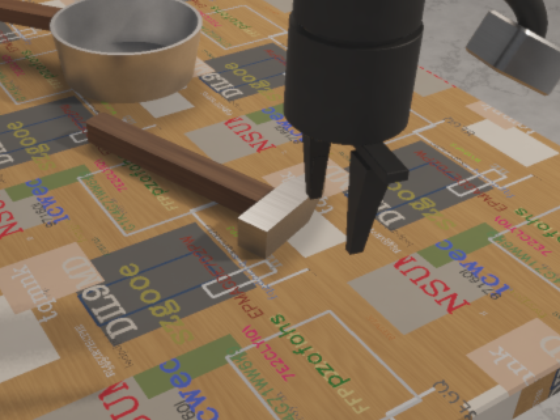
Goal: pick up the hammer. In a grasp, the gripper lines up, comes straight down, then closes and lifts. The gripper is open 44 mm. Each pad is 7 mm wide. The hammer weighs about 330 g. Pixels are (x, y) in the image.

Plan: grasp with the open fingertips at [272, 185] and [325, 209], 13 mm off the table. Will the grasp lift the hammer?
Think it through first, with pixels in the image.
Way in: clear.
The fingers overlap it by 10 mm from their tips.
Width at the pads: 21 mm
Once gripped, the pads press on it about 15° from head-on.
Weight: about 330 g
Center of mass: [270, 206], 23 mm horizontally from the middle of where it's gripped
The pads can hold that.
Answer: Yes
